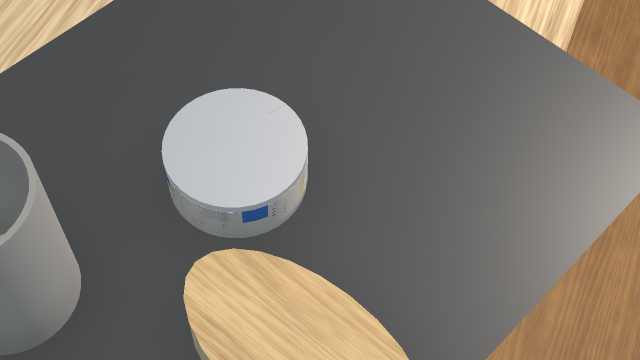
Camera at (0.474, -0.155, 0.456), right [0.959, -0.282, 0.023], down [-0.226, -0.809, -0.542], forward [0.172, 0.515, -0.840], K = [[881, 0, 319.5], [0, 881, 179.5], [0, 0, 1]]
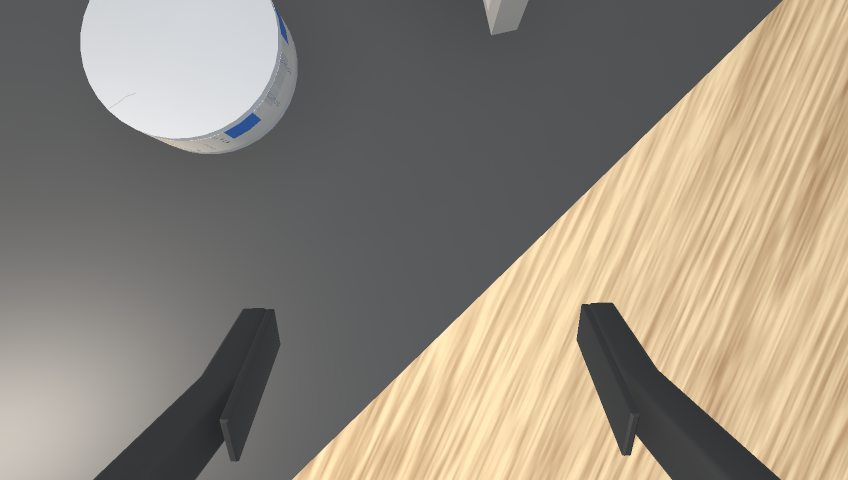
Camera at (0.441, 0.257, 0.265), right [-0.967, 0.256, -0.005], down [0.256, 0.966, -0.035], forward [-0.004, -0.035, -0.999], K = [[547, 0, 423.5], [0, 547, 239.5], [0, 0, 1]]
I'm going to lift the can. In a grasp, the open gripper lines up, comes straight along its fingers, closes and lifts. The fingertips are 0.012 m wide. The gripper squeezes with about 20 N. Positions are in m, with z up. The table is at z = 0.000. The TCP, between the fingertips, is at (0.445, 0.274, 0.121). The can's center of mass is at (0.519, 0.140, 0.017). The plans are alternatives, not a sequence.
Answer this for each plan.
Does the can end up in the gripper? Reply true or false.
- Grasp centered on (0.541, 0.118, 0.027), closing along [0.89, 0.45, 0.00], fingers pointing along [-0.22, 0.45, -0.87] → false
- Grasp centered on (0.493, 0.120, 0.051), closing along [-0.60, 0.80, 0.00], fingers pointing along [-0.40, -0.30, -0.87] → false
